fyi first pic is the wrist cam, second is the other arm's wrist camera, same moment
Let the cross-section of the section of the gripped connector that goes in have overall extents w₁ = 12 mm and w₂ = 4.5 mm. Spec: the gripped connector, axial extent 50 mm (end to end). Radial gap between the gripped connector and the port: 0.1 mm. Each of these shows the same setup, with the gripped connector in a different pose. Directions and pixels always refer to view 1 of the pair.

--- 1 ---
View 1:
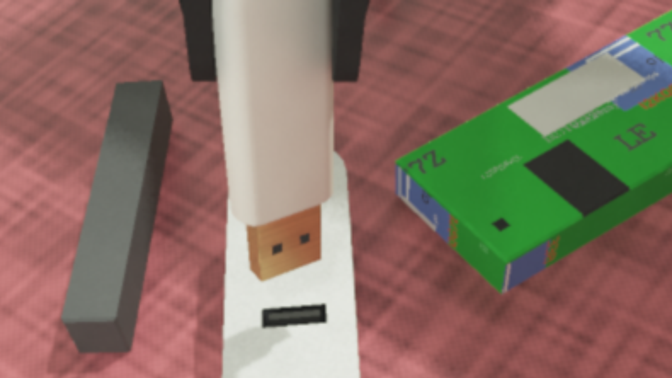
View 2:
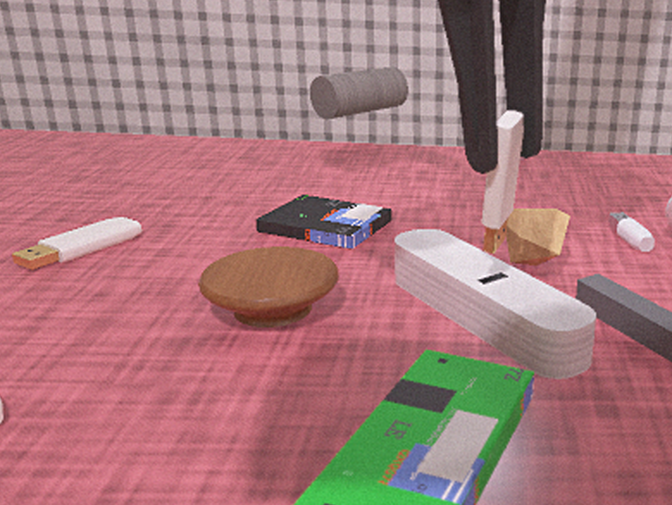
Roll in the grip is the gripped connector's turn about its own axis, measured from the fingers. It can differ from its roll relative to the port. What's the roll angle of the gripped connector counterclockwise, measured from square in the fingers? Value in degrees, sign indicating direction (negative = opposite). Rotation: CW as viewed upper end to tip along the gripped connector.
29

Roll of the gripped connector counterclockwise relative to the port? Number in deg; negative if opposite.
30

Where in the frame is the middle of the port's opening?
[294, 315]

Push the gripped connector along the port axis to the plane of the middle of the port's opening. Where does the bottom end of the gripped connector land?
[294, 315]

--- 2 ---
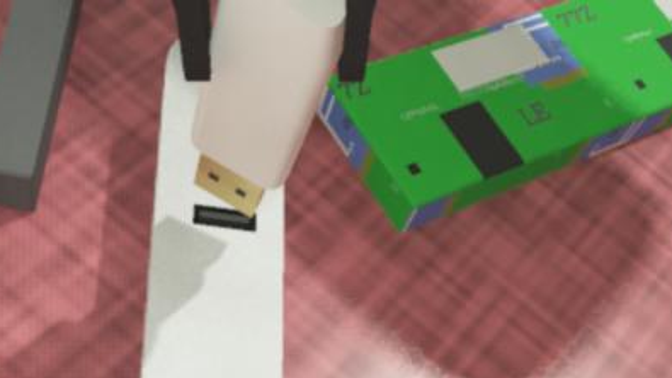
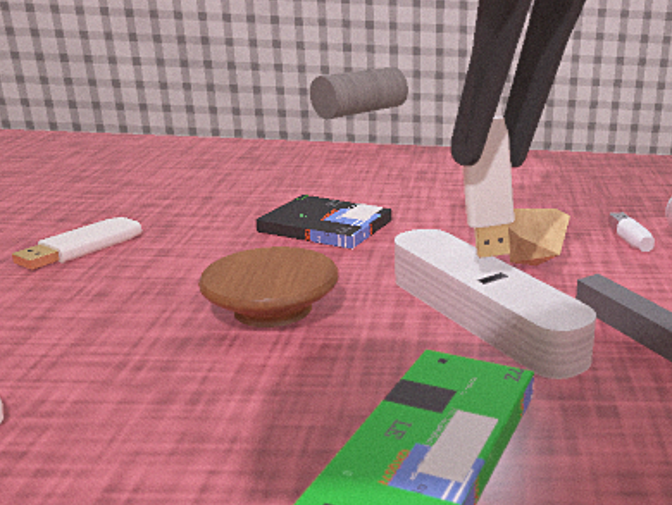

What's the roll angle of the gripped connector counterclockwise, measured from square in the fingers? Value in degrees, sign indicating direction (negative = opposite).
-27

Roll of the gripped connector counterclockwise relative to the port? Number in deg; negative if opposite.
-24

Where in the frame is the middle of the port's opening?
[225, 218]

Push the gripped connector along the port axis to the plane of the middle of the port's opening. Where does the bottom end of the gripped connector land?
[220, 222]

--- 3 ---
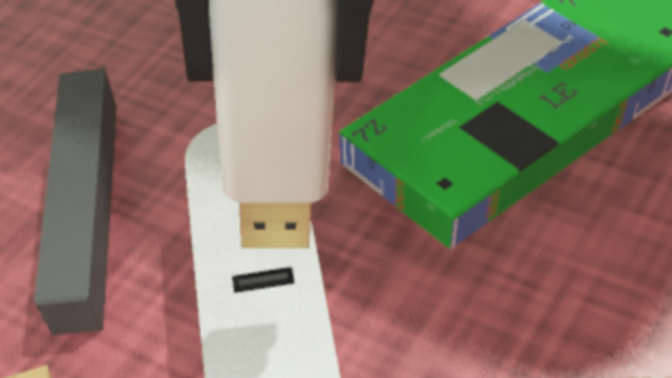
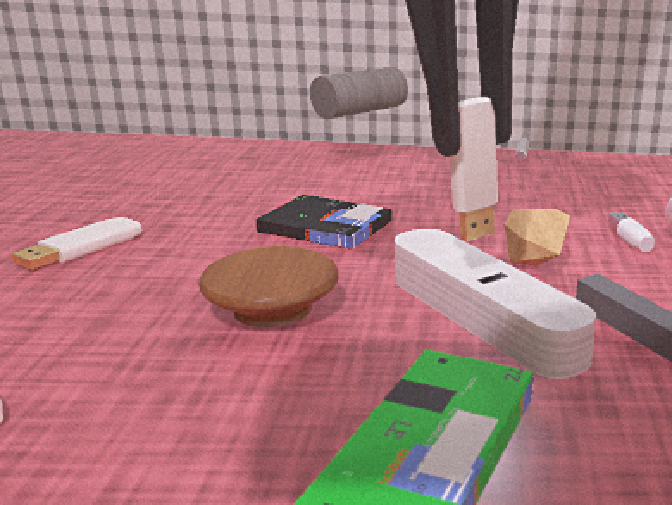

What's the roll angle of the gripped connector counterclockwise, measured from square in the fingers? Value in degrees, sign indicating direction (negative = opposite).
0

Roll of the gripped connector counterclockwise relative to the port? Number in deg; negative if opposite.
-6

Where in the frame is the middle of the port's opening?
[263, 279]

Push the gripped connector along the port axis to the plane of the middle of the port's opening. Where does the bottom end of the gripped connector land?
[283, 299]

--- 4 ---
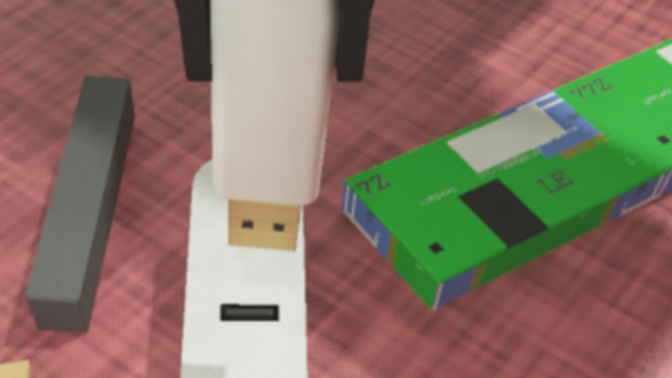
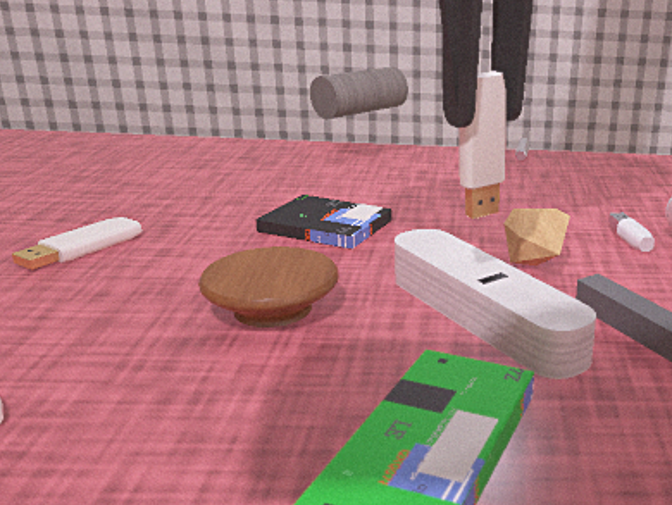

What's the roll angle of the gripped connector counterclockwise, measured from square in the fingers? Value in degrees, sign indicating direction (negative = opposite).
-4

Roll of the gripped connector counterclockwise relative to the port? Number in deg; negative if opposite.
-4

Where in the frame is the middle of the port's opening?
[249, 312]

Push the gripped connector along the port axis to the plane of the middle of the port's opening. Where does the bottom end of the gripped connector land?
[262, 329]
